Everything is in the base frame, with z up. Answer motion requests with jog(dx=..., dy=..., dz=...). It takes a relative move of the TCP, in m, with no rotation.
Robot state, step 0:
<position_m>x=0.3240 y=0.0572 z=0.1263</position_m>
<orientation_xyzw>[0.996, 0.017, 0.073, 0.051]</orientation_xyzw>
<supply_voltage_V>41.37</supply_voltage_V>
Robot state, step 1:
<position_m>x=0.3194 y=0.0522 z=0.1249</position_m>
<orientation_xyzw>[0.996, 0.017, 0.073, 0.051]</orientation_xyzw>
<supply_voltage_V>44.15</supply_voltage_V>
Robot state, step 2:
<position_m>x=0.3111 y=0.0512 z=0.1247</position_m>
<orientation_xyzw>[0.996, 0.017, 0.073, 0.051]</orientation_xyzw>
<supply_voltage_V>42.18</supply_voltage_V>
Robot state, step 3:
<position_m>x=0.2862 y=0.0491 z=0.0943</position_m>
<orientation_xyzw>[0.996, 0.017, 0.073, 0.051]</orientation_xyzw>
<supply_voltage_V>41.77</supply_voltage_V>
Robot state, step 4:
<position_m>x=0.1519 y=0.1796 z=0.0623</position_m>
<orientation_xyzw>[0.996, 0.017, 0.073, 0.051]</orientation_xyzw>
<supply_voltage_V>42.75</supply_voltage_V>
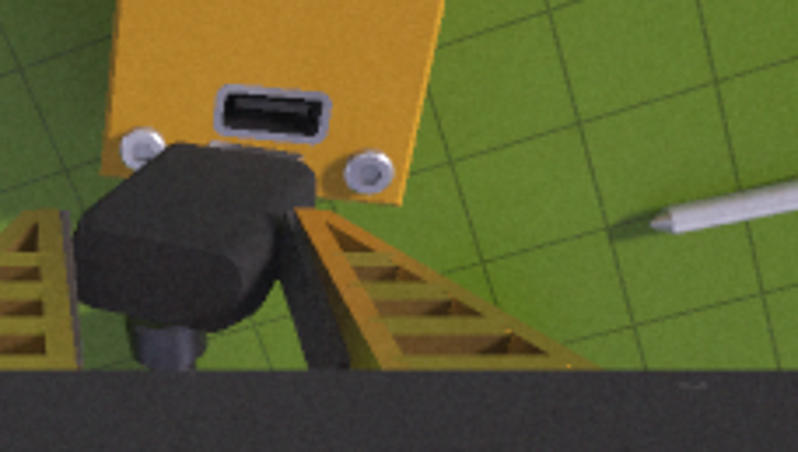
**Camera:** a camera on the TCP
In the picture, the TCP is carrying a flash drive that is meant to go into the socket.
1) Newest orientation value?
[0.996, 0.017, 0.073, 0.051]
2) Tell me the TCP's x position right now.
0.1519
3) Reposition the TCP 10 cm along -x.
jog(dx=-0.1000, dy=0.0000, dz=0.0000)
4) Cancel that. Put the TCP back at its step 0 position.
jog(dx=0.1721, dy=-0.1224, dz=0.0640)
